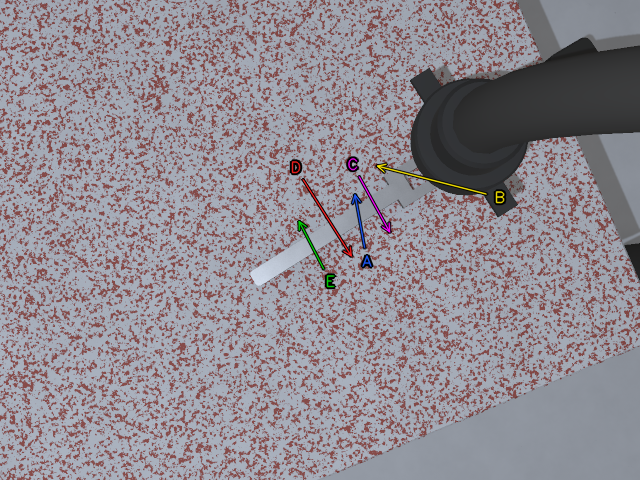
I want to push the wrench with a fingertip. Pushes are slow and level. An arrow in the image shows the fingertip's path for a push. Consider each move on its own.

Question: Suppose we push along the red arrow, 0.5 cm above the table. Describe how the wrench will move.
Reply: It slides, and turns counterclockwise by about 30° (seen from above).

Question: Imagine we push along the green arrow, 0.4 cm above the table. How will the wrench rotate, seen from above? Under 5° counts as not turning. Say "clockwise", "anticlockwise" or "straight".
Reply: clockwise

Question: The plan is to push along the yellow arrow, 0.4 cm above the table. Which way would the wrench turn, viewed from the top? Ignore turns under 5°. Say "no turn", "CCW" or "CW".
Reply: CCW

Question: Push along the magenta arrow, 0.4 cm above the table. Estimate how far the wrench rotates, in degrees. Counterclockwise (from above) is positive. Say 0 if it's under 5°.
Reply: -25
